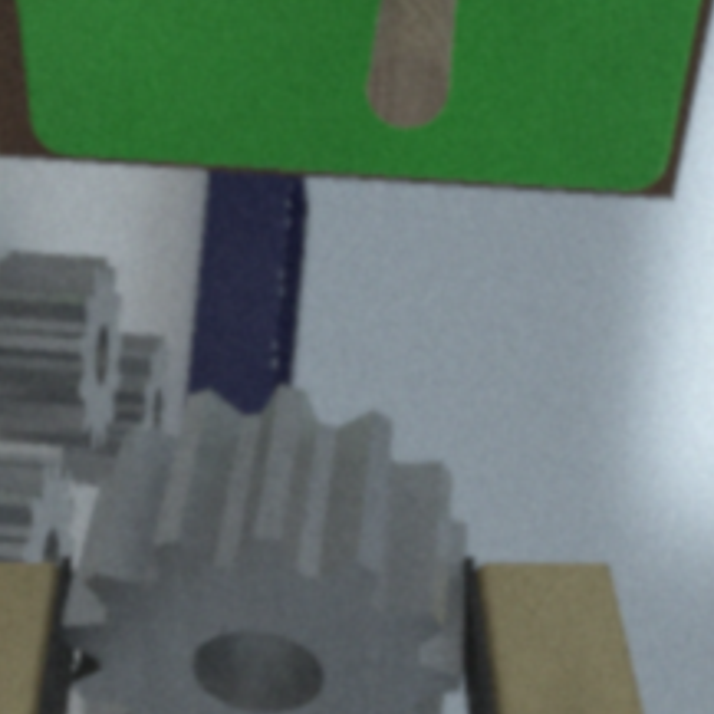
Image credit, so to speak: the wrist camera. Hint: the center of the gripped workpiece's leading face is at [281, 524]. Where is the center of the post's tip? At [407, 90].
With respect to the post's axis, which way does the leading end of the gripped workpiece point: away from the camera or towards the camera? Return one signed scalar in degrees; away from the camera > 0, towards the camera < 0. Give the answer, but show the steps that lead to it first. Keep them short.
Leading end at [281, 524]
10 mm back along its center line: [269, 598]
If it were straight, that would be at [269, 593]
The difference has a component of 4.4 px away from the camera
At about 7.04 px/mm, that's 4.4 / 7.04 = 0.6 mm
Its back end leans asin(0.6 / 10) = 3° that way, so its leading end points towards the camera
Final answer: -3
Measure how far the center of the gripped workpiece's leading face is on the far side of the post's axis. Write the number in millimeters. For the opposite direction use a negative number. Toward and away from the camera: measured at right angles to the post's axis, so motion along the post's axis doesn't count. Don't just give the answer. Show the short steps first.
Leading end at [281, 524], post at [407, 90]
Gap along the axis ≈ 68.7 mm
Pushed straight on, it lands at [341, 180]
Its miss has a component of 98.7 px away from the camera
Scale that way ≈ 6.83 px/mm
Offset = 98.7 / 6.83 = 14.5 mm
Final answer: 14.5
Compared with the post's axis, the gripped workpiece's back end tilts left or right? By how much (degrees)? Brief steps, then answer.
Leading end at [281, 524]
10 mm back along its center line: [269, 598]
If it were straight, that would be at [269, 593]
The difference has a component of 1.0 px right
At about 10.21 px/mm, that's 1.0 / 10.21 = 0.1 mm
Its back end leans asin(0.1 / 10) = 1° that way, so its leading end points left
Final answer: 1° right
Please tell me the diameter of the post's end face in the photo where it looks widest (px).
81
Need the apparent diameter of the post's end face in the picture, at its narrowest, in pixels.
75
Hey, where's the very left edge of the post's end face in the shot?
[367, 84]
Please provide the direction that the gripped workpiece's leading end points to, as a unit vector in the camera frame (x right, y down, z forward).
[0.12, -0.72, 0.68]
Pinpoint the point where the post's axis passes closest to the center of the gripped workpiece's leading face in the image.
[365, 426]
